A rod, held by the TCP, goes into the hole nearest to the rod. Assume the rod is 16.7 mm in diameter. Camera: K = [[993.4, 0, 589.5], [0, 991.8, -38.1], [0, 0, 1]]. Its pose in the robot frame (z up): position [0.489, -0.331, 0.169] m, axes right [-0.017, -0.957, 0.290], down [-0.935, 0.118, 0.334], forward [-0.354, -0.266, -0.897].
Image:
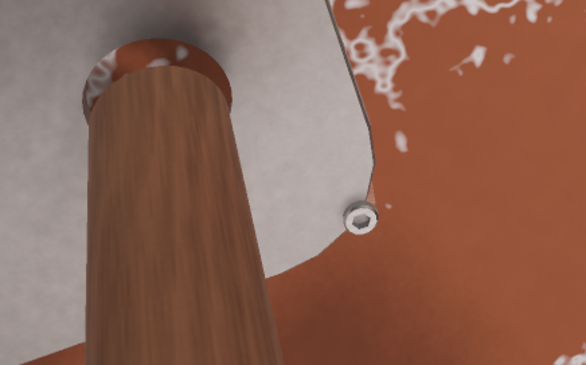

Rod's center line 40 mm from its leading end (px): (182, 337)
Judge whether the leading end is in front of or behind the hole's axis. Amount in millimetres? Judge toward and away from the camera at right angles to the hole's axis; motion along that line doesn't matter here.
In front, 0.8 mm
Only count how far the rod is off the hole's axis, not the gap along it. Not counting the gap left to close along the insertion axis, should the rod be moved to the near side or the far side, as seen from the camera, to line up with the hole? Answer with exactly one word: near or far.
far
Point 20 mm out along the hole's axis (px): (142, 179)
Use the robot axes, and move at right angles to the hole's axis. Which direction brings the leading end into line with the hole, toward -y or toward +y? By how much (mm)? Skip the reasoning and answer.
+y, 1.0 mm
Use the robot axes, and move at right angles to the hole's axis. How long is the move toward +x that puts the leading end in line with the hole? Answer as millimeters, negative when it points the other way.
-0.5
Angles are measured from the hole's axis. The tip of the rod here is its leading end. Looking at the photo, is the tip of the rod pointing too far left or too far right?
It's pointing too far left.
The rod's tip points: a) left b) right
a
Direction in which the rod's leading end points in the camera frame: [-0.41, -0.38, 0.83]
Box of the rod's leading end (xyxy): [88, 65, 228, 178]
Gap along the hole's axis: 7.3 mm
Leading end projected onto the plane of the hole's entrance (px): (166, 97)
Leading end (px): (160, 123)
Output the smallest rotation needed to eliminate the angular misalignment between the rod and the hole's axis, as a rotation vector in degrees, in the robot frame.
[-7, 4, 0]
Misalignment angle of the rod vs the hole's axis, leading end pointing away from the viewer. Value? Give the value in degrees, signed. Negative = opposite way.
-1
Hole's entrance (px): (158, 101)
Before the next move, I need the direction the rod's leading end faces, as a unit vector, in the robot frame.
[0.07, 0.13, -0.99]
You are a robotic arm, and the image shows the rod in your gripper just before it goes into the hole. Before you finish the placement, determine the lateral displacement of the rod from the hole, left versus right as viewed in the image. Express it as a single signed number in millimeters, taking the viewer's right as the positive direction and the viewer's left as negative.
+0.8 mm
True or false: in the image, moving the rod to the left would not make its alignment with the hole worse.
True
